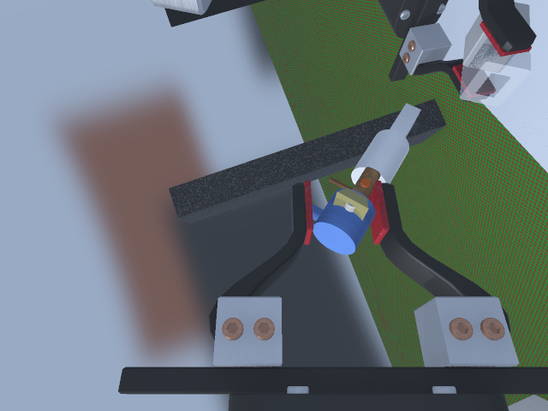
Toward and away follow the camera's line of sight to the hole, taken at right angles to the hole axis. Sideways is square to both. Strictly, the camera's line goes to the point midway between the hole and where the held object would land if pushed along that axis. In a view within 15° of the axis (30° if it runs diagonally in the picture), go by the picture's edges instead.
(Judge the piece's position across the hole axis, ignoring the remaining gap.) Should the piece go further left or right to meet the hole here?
right
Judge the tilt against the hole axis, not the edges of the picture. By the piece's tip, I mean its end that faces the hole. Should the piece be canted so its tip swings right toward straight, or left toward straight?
Left
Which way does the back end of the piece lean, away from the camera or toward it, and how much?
Toward the camera, 8.1 degrees.
